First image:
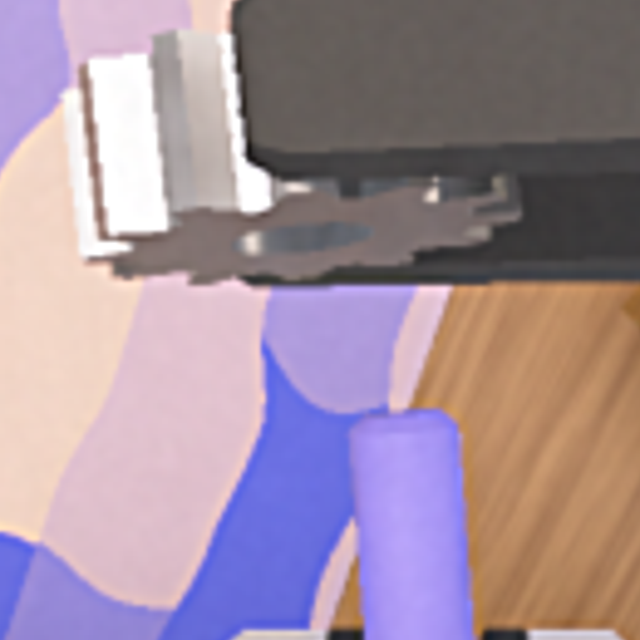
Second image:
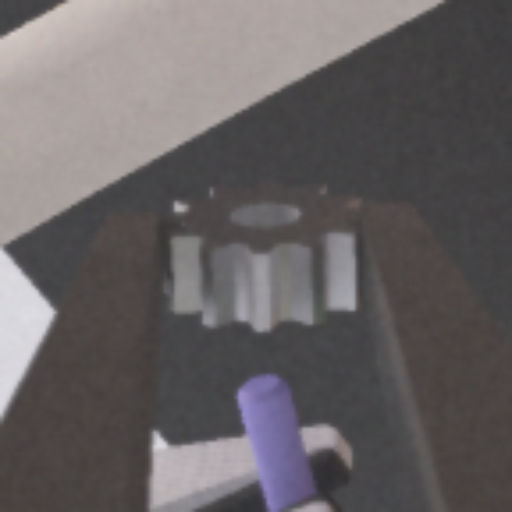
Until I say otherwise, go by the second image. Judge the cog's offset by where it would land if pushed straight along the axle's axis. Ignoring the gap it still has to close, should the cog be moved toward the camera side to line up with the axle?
Yes

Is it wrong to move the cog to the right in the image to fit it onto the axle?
Yes

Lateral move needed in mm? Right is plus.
-3 mm

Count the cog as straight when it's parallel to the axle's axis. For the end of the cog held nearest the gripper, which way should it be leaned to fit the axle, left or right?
left

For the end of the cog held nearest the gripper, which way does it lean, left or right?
right
